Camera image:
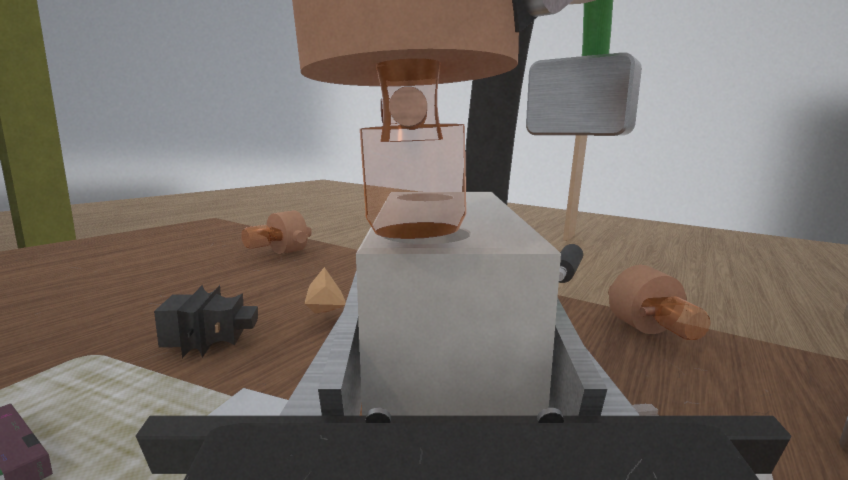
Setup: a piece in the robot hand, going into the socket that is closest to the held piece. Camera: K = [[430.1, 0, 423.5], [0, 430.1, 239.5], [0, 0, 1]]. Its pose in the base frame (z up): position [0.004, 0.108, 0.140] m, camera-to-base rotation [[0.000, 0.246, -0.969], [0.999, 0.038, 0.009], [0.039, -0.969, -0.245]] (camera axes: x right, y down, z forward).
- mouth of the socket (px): (425, 232)
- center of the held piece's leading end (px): (416, 229)
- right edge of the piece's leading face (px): (458, 227)
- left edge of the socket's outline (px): (381, 232)
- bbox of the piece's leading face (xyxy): [374, 222, 458, 238]
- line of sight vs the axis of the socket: 77 degrees
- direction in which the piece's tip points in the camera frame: [0.04, 0.98, 0.22]
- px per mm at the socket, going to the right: 3.7
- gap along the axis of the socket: 4 mm
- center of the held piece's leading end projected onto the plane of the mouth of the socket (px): (417, 247)
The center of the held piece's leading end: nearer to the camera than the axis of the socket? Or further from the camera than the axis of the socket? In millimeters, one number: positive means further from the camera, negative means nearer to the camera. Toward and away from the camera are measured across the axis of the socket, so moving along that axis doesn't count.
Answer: -15
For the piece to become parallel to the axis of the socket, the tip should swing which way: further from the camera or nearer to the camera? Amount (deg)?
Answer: 1 degree further
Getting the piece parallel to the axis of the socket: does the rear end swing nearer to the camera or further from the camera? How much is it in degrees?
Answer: 1 degree nearer
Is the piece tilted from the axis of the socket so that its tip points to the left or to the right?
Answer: right
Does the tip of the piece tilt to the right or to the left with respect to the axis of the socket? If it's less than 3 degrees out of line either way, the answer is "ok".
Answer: ok
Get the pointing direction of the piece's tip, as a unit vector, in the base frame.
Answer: [0.03, 0.08, -1.00]
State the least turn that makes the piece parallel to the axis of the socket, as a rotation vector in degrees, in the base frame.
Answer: [-2, 1, 0]
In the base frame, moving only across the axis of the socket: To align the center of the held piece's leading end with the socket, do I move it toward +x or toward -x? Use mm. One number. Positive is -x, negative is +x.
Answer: 15
